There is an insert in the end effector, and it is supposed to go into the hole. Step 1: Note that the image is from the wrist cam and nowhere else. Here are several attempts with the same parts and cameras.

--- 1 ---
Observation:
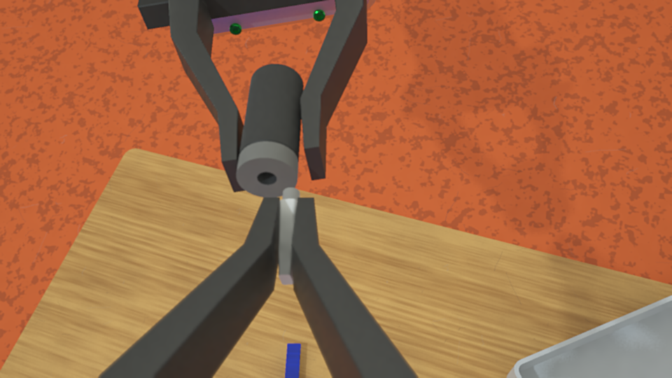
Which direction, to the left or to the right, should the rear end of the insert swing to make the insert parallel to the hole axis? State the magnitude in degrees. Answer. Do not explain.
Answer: left, 0.7 degrees
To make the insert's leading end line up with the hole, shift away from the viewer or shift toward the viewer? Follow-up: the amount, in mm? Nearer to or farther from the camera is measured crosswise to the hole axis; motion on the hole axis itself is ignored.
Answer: away, 2.0 mm

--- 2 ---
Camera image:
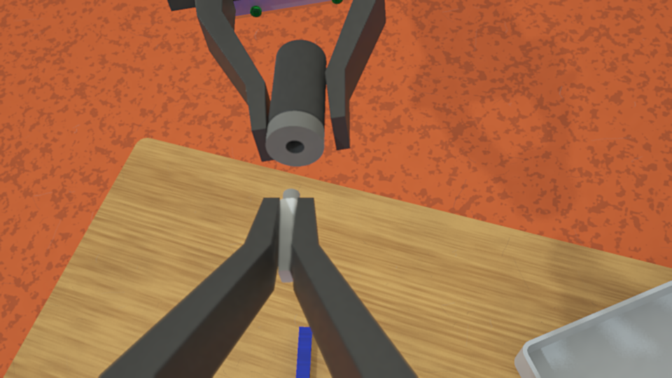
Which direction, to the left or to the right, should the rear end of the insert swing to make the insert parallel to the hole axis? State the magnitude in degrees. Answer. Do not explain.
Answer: 0.0 degrees
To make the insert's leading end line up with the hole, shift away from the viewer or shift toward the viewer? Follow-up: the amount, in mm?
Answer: 0.0 mm

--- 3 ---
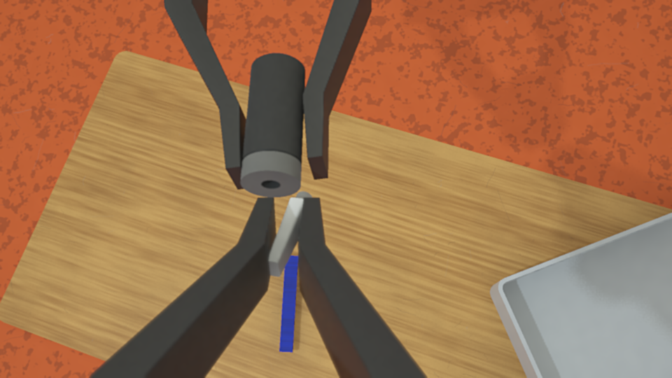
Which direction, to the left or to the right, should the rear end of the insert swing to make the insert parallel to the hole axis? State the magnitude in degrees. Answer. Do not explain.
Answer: right, 16.0 degrees
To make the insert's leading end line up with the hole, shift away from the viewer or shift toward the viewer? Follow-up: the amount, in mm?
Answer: away, 4.8 mm

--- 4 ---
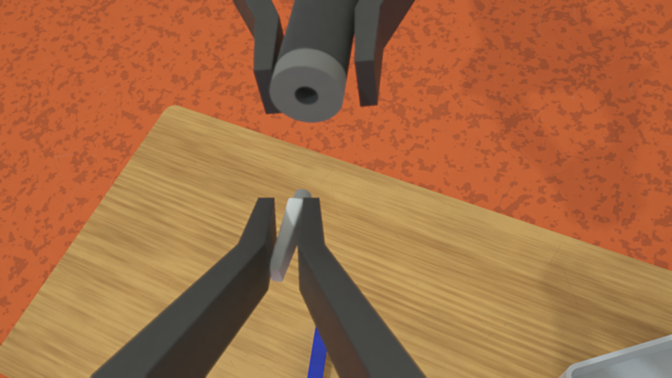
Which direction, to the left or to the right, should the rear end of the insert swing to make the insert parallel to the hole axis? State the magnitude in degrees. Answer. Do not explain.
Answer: right, 6.5 degrees
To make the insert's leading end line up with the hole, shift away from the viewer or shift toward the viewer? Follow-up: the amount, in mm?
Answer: toward, 34.1 mm

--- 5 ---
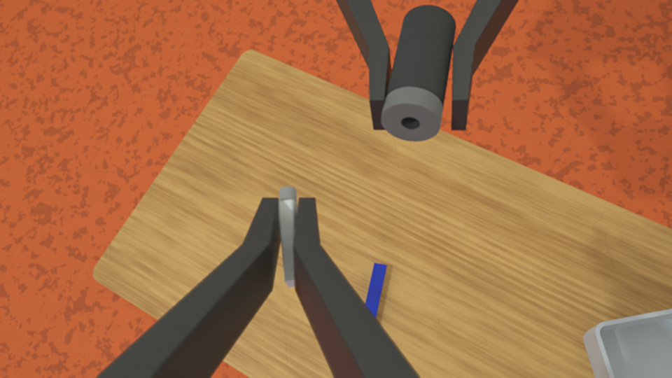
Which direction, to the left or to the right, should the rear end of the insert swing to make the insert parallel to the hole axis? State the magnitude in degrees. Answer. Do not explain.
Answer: left, 17.2 degrees
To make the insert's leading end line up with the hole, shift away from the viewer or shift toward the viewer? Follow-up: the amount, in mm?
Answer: toward, 5.0 mm

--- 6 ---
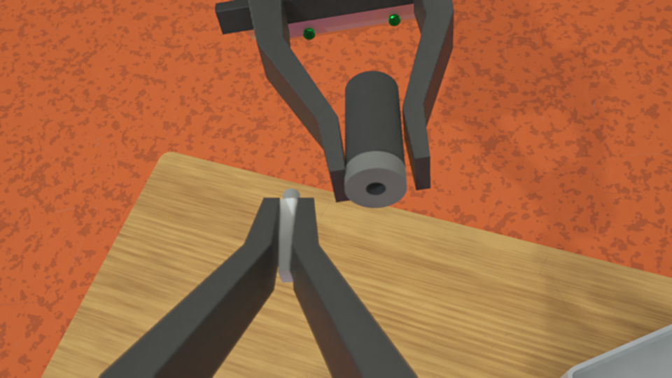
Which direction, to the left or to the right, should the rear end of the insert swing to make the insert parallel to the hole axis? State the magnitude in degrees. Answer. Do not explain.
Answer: 0.0 degrees
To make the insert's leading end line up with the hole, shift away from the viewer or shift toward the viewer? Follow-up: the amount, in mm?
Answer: toward, 0.8 mm

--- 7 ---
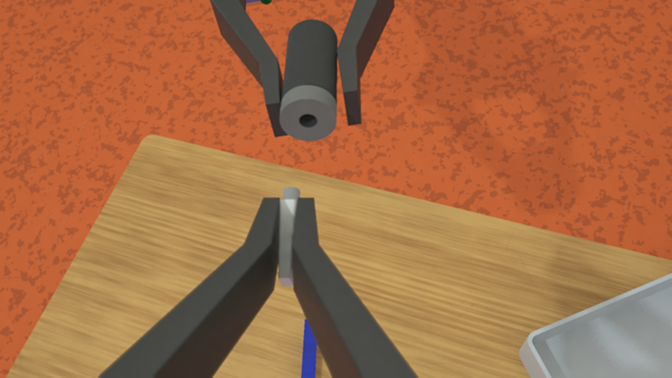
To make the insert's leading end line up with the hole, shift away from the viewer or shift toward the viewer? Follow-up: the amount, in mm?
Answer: toward, 1.4 mm

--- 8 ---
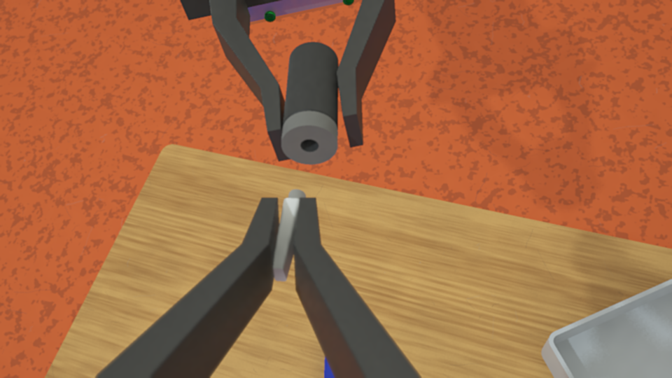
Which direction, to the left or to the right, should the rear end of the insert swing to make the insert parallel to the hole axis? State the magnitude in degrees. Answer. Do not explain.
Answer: right, 7.1 degrees
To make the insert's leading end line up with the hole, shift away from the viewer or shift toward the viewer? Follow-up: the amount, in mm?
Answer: away, 3.9 mm
